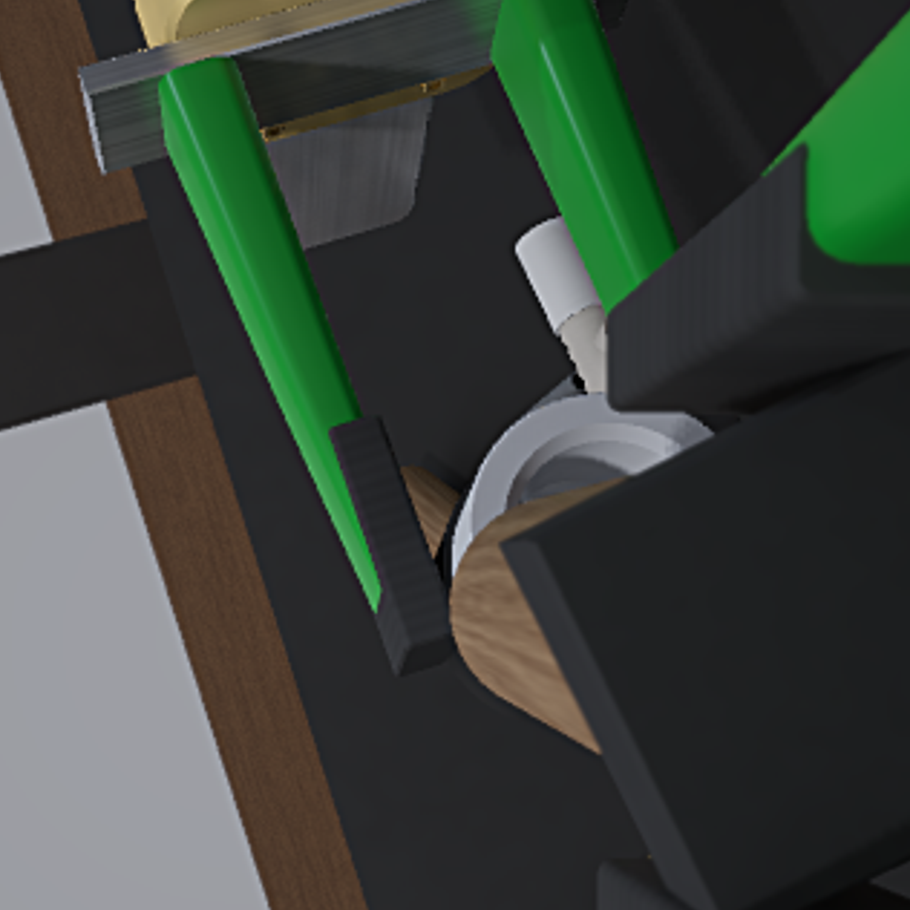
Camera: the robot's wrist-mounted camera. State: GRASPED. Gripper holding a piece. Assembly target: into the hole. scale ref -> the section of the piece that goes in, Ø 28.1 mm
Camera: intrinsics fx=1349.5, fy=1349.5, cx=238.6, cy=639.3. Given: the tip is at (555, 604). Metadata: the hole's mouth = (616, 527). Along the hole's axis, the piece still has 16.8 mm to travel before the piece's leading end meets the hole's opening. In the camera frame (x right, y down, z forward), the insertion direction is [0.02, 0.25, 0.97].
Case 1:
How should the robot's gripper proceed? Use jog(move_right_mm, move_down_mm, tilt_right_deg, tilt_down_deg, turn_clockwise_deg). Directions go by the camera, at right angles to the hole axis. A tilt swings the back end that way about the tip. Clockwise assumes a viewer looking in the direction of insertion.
jog(13.3, -16.5, 1, -18, 0)
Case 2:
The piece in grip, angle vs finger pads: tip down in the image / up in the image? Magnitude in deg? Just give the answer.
Up, 3°
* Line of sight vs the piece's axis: 12°
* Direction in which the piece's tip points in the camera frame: [0.03, -0.05, 1.00]
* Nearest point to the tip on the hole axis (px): (648, 485)
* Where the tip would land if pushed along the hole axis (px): (531, 637)
